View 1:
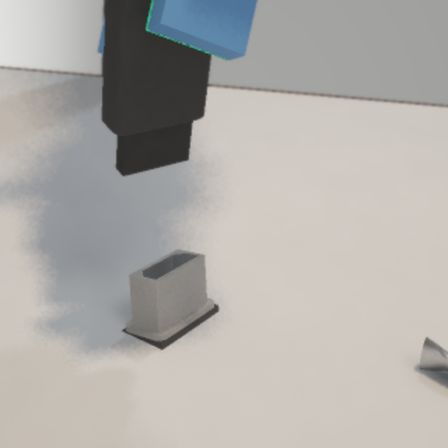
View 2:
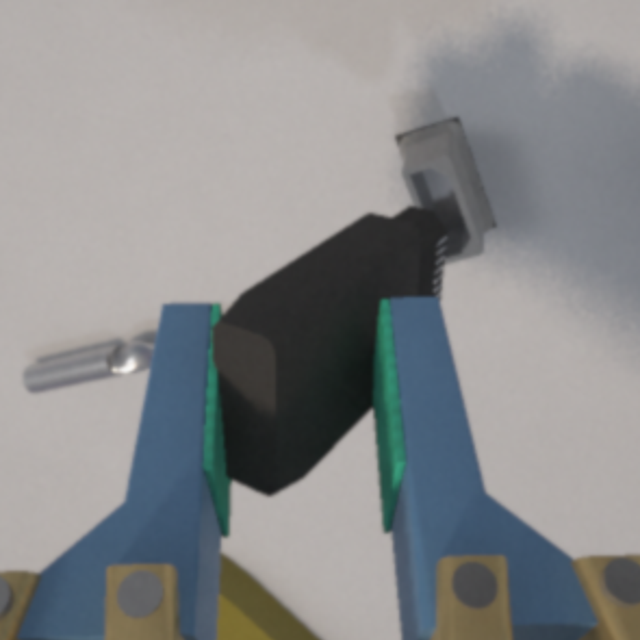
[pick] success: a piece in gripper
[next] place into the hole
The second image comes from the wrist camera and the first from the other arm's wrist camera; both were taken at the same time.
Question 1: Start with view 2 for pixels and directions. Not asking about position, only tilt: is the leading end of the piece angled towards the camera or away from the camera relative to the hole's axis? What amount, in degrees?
1.8 degrees away
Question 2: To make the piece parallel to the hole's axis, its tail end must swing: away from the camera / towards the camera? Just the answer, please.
away
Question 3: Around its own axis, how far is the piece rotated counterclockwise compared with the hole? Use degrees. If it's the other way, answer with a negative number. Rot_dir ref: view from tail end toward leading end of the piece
-23.0
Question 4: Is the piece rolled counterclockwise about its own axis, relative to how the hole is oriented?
no
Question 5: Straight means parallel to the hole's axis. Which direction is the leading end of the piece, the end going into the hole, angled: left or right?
right
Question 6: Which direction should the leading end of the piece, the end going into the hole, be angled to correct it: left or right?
left
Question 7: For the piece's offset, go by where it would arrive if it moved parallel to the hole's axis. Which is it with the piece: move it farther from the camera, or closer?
Move it farther from the camera, 4.2 mm.
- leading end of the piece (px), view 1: (150, 162)
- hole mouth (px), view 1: (167, 264)
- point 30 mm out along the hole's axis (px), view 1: (161, 162)
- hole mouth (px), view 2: (443, 213)
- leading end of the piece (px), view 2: (425, 264)
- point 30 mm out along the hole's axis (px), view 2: (433, 284)
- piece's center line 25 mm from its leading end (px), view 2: (351, 324)
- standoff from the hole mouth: 31.0 mm
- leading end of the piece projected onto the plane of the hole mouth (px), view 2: (436, 193)
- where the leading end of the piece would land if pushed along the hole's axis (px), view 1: (157, 270)
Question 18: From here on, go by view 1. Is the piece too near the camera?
Yes
